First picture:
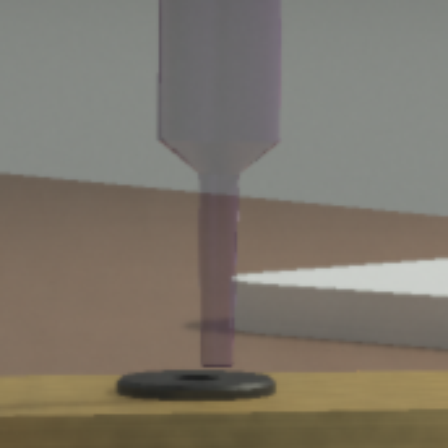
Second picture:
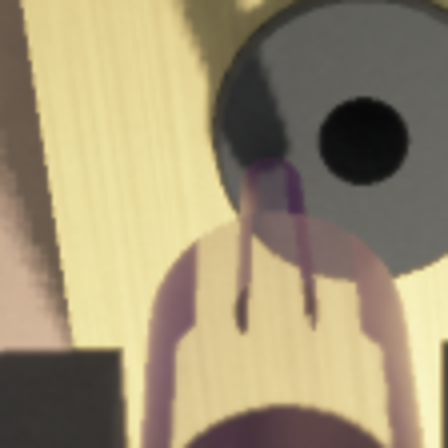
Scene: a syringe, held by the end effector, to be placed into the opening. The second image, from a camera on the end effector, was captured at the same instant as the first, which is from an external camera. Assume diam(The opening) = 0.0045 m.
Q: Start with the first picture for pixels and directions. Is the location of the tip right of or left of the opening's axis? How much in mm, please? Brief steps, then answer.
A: Tip at [217, 366], opening at [196, 377]
Gap along the axis ≈ 1.6 mm
Pushed straight in, it lands at [216, 383]
Its miss has a component of 20.5 px right
Scale that way ≈ 10.86 px/mm
Offset = 20.5 / 10.86 = 1.9 mm
=> 1.9 mm right
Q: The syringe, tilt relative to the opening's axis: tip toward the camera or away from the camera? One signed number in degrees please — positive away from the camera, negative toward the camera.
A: 0
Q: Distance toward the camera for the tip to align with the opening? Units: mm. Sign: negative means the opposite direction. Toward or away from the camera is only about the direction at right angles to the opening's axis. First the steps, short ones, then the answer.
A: The first picture: tip at [217, 366], opening at [196, 377]
The second picture: tip at [271, 186], opening at [363, 141]
Let g be the gap along the axis, d the offset away from the first picture's camera, and s the offset to the right in the first picture
s ≈ 1.9 mm
In the first picture it looks 1.1 mm out along the axis: 0.99 g + 0.11 d = 1.1
In the second picture it looks -4.7 mm across the axis (right is positive): 0.99 d - 0.14 s = -4.7
Solving: g = 1.6 mm, d = -4.5 mm
=> -4.5
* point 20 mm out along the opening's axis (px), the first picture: [198, 165]
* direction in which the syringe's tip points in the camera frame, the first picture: [-0.02, 1.00, 0.05]
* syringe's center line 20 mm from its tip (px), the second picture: [277, 330]
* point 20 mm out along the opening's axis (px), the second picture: [378, 279]
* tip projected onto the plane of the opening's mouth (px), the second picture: [271, 176]
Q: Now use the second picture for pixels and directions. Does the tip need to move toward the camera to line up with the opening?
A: yes
